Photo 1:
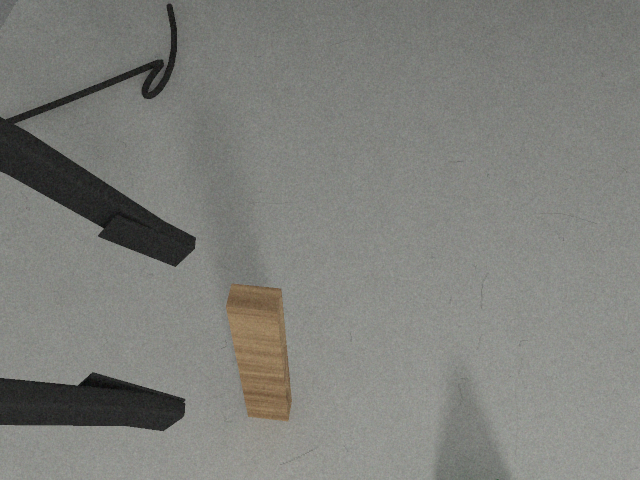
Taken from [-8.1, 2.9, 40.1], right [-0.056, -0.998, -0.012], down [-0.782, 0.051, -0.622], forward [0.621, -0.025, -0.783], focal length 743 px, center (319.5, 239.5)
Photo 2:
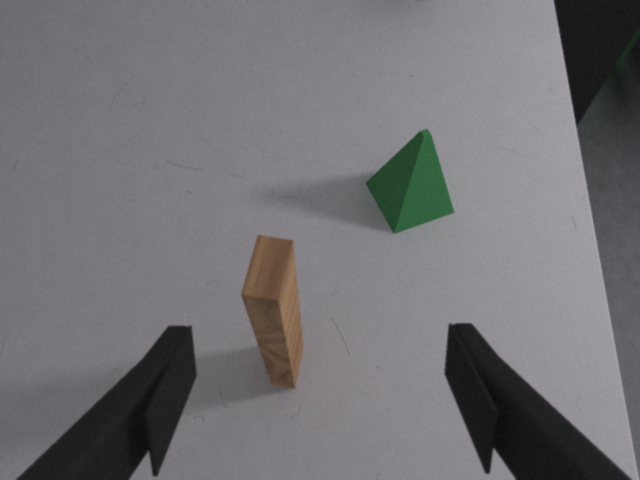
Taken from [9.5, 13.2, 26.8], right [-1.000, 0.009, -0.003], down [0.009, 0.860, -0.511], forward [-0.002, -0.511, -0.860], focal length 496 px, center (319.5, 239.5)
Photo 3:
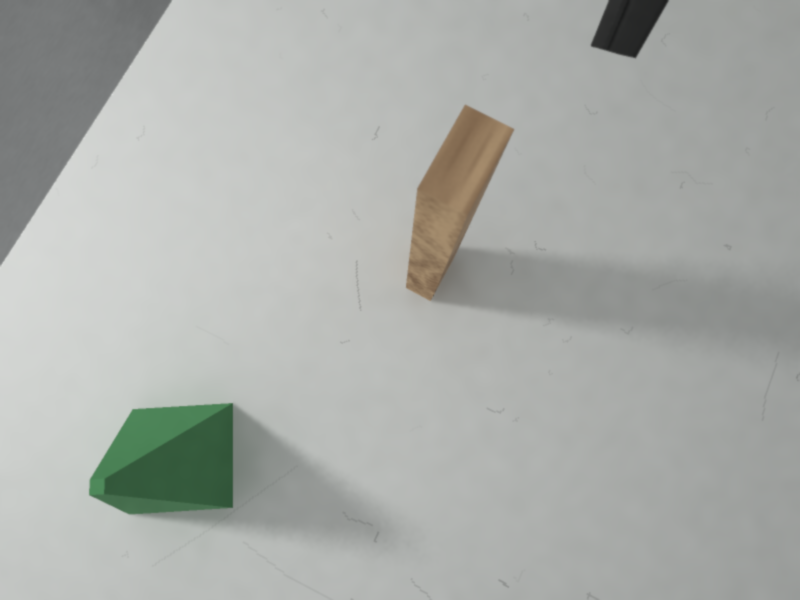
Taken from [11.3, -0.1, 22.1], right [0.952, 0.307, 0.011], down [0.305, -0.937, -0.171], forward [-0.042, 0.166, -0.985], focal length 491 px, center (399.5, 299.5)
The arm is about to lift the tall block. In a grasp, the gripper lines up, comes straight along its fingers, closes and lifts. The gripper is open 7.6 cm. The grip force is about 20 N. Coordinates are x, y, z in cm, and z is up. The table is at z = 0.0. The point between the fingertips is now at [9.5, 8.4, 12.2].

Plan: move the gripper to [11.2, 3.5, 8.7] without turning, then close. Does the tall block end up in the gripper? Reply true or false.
true

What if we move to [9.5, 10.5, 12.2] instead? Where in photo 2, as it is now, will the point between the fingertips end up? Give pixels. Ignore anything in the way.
[321, 421]

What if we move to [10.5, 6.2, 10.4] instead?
[293, 303]
